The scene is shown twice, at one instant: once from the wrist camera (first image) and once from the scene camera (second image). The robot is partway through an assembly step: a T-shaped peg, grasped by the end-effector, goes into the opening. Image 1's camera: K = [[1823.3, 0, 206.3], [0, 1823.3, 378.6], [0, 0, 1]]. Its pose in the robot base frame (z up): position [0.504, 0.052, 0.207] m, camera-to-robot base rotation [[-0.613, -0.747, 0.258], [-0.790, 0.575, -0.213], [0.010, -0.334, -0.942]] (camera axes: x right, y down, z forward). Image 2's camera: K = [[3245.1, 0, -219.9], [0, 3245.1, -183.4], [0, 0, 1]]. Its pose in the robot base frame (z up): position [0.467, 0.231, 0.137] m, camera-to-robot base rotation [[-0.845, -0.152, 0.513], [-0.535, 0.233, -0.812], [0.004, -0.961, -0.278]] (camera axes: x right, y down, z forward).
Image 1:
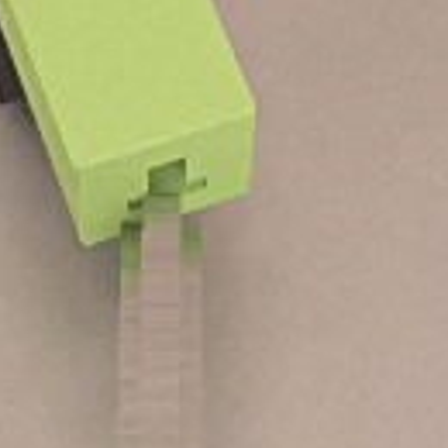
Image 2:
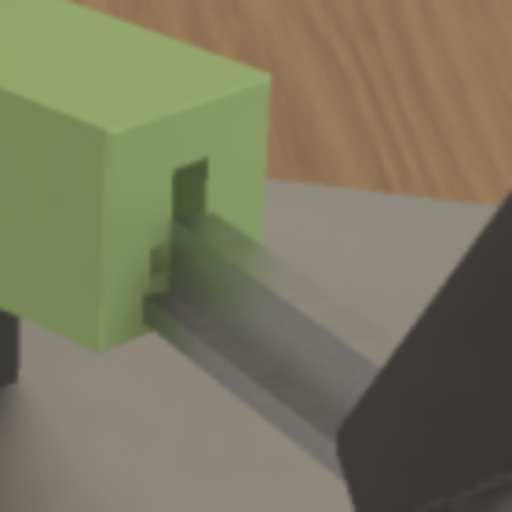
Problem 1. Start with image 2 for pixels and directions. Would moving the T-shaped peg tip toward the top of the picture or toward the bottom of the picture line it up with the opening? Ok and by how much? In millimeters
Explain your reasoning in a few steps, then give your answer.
Tip at (189, 264), opening at (188, 213)
Gap along the axis ≈ 1.5 mm
Pushed straight in, it lands at (176, 258)
Its miss has a component of 46.3 px toward the bottom of the picture
Scale that way ≈ 12.05 px/mm
Offset = 46.3 / 12.05 = 3.8 mm
Answer: up, 3.8 mm
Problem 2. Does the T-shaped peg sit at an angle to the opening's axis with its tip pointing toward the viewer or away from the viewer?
away
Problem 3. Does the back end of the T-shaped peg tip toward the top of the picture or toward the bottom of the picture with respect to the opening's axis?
down
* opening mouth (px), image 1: (167, 181)
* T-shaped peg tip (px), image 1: (161, 211)
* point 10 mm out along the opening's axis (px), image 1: (199, 262)
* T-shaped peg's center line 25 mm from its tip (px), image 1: (159, 427)
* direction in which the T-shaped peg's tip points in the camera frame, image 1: [0.00, -0.92, 0.39]
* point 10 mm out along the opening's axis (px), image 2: (279, 251)
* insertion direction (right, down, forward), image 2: [-0.64, -0.21, 0.73]
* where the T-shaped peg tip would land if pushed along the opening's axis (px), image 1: (156, 200)
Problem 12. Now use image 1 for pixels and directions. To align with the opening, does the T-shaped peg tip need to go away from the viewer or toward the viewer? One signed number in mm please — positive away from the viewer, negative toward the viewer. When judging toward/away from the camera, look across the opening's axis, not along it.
-3.5
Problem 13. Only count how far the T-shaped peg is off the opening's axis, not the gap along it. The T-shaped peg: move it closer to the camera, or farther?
Closer
